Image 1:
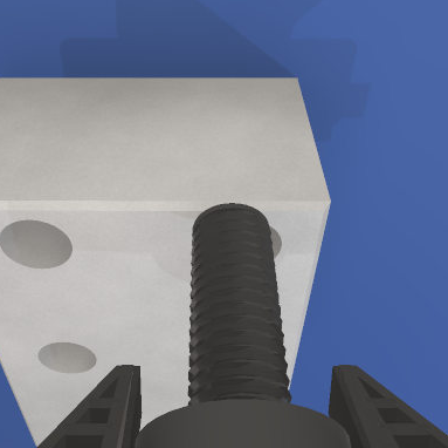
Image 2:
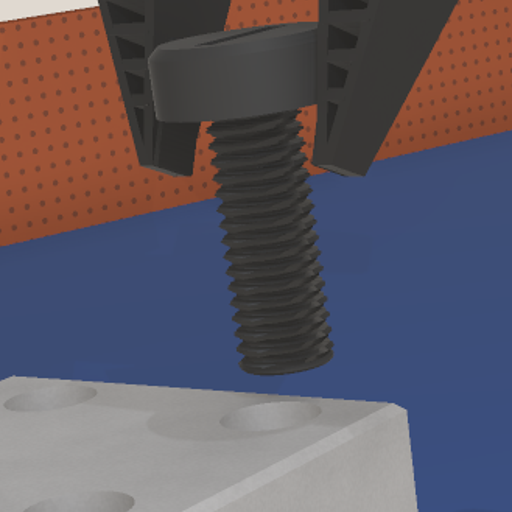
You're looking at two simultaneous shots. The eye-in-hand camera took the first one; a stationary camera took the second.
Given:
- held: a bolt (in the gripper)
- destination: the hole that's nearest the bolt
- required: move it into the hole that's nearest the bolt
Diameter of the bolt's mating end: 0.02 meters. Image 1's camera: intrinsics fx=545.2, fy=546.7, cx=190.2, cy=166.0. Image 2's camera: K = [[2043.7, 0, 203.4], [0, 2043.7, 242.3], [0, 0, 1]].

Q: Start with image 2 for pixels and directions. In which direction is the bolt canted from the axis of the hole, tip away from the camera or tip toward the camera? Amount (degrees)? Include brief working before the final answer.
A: If it were straight, the bolt would be seen about 76° from end-on
It's seen about 76° from end-on
Its tail end leans 76 - 76 = 0°
Answer: 0°
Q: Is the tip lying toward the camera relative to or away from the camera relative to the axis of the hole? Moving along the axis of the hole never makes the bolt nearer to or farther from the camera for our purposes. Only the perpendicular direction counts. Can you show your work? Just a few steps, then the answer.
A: Image 2: tip at [287, 363], hole at [270, 415]
Image 1: tip at [230, 228], hole at [245, 246]
Let g be the gap along the axis, d the offset away from image 2's camera, and s the offset to the right in image 2
s ≈ 4.6 mm
In image 2 it looks 10.2 mm out along the axis: 0.97 g + 0.26 d = 10.2
In image 1 it looks -4.6 mm out along the axis: 0.75 g - 0.57 d - 0.33 s = -4.6
Solving: g = 6.7 mm, d = 14.2 mm
Answer: away
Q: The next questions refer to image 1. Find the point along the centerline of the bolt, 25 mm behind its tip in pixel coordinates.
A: [235, 314]
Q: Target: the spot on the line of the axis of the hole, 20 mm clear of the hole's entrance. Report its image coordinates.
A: [250, 306]
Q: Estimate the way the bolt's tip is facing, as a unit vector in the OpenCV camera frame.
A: [0.02, -0.66, 0.75]
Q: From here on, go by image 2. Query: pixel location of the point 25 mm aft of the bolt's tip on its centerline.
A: [270, 242]
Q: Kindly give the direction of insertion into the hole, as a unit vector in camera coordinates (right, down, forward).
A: [0.12, 0.98, 0.18]
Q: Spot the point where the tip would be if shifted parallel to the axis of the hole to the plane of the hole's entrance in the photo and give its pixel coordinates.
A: [291, 395]
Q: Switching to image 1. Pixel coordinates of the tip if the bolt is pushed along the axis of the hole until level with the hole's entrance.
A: [229, 209]
